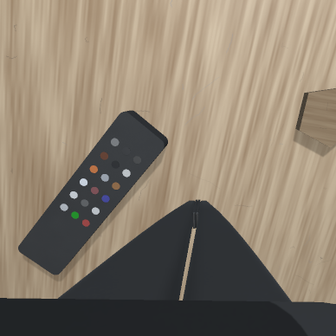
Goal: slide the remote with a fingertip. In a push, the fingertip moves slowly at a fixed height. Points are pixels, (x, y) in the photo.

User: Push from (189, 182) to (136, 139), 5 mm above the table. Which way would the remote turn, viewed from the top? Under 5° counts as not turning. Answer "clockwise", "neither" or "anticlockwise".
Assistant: anticlockwise
